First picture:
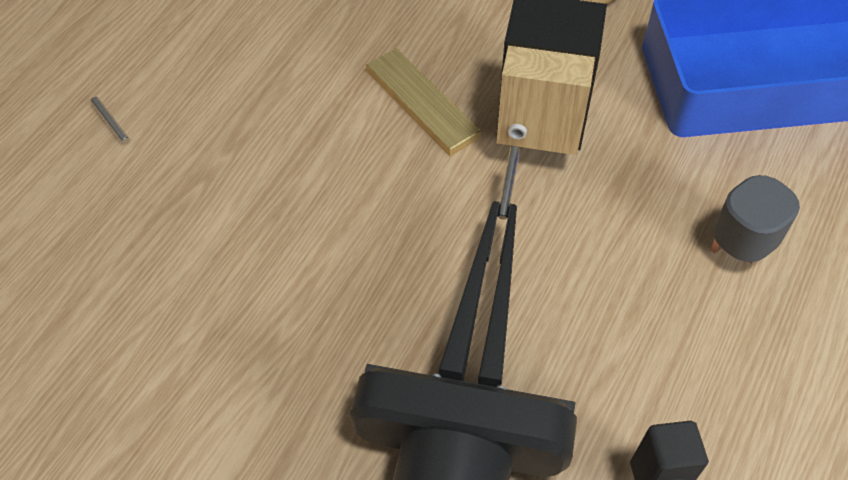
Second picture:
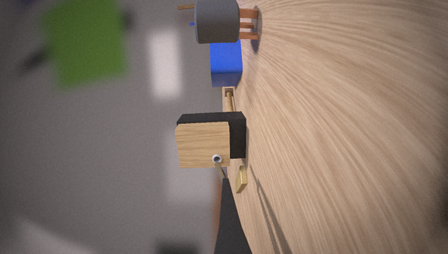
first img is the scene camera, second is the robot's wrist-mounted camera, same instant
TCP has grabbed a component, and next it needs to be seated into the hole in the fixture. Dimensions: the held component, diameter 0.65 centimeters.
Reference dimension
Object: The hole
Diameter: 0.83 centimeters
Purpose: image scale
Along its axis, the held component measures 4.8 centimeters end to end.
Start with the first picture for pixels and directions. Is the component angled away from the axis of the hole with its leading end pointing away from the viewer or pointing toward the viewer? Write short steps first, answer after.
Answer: Leading end at (515, 148)
30 mm back along its center line: (507, 191)
If it were straight, that would be at (507, 186)
The difference has a component of 5.7 px away from the viewer
At about 0.97 px/mm, that's 5.7 / 0.97 = 5.9 mm
Its tail end leans asin(5.9 / 30) = 11° that way, so its leading end points toward the viewer
Answer: toward
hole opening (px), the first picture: (516, 133)
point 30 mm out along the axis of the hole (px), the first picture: (509, 170)
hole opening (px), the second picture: (217, 159)
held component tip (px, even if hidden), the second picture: (217, 163)
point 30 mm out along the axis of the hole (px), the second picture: (217, 173)
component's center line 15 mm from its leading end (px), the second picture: (220, 170)
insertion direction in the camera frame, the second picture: [-0.05, -0.33, 0.94]
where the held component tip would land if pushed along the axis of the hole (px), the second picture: (216, 159)
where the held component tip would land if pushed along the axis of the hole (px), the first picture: (518, 133)

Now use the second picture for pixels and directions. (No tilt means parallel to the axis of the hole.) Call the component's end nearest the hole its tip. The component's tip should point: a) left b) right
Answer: b

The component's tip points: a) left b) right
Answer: a

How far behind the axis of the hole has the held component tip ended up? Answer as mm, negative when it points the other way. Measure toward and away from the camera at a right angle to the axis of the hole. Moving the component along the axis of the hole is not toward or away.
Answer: -0.7
